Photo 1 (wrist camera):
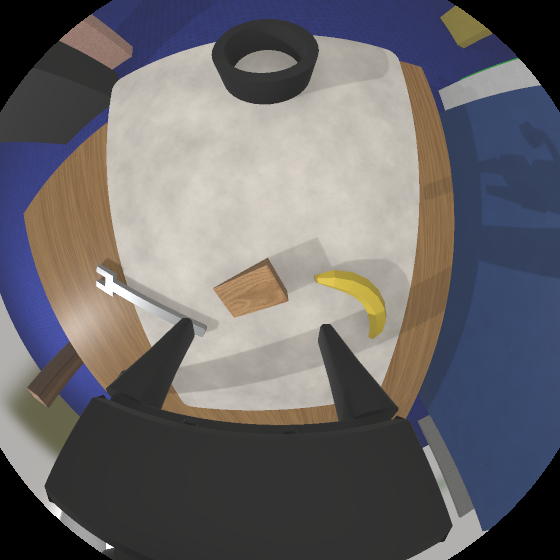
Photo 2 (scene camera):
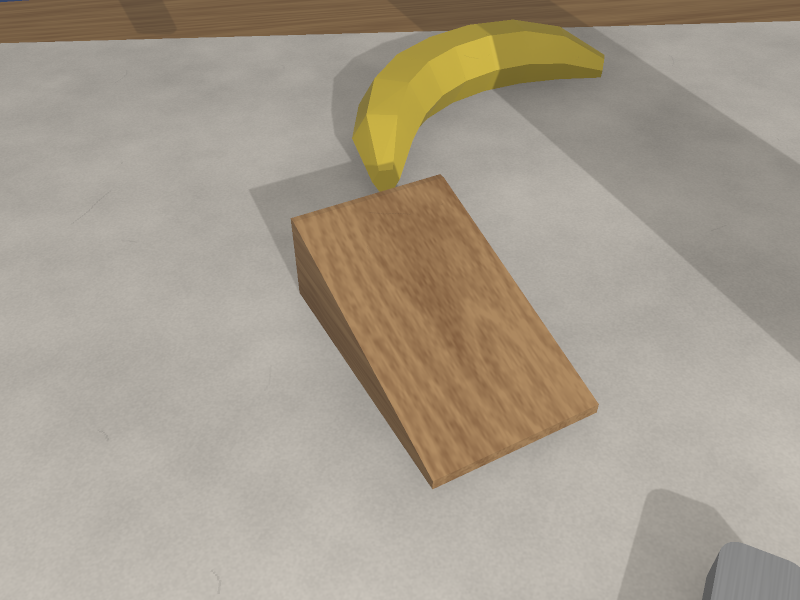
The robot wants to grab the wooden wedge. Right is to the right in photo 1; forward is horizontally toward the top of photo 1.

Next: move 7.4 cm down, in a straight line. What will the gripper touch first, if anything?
Nothing
